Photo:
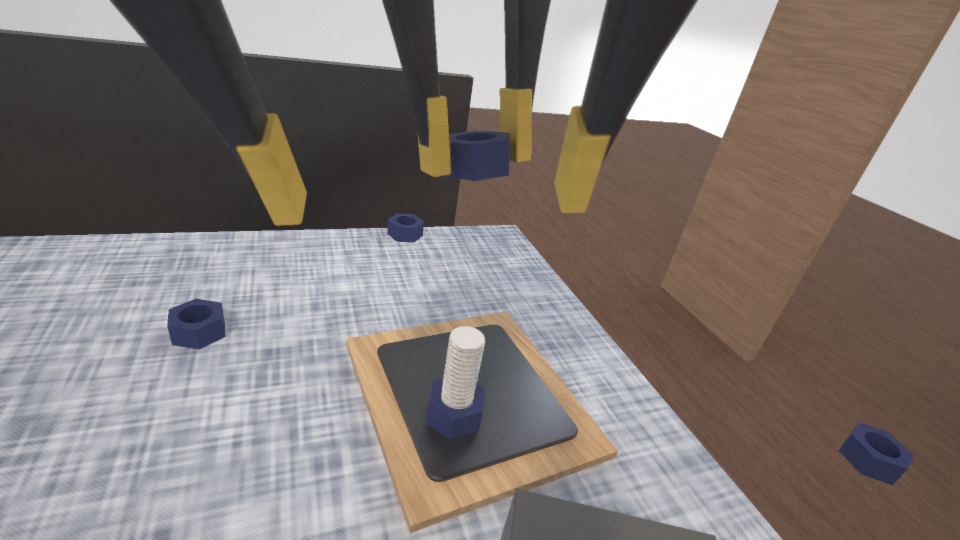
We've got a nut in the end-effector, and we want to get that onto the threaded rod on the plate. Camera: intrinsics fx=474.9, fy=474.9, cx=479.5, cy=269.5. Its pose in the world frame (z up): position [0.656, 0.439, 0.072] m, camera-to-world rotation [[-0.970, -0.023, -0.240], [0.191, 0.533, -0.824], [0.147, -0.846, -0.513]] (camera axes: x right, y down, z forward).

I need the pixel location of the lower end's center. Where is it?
(477, 171)
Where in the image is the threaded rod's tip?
(467, 336)
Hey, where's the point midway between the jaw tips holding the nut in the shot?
(477, 165)
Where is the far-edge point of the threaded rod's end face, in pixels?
(469, 326)
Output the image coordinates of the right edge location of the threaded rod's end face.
(484, 339)
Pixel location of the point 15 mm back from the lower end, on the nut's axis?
(476, 141)
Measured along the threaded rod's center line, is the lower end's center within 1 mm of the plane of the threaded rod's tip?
no
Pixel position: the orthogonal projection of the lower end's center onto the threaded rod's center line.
(492, 193)
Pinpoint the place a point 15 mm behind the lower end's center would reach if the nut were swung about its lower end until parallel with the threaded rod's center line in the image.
(482, 142)
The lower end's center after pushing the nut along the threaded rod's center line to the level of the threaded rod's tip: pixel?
(457, 306)
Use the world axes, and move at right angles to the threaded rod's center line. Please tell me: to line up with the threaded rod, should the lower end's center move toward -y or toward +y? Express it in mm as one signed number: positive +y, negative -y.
27.9
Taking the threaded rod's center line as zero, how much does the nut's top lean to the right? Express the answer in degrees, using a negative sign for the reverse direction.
-11
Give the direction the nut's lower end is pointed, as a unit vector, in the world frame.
[-0.16, 0.13, -0.98]
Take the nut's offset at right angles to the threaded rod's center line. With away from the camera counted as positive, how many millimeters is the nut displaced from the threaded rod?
26.6 mm
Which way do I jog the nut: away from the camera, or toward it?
toward
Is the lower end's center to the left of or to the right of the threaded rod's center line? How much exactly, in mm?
left, 8.6 mm
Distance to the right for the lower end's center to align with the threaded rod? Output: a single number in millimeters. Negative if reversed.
8.6
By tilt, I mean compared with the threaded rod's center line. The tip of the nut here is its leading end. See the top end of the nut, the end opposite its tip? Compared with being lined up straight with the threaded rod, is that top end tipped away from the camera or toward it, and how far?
Away from the camera, 5 degrees.
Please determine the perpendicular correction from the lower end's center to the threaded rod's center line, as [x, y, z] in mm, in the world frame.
[-1.5, 27.9, 0.0]
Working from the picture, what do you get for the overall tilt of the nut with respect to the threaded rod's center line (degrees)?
12°
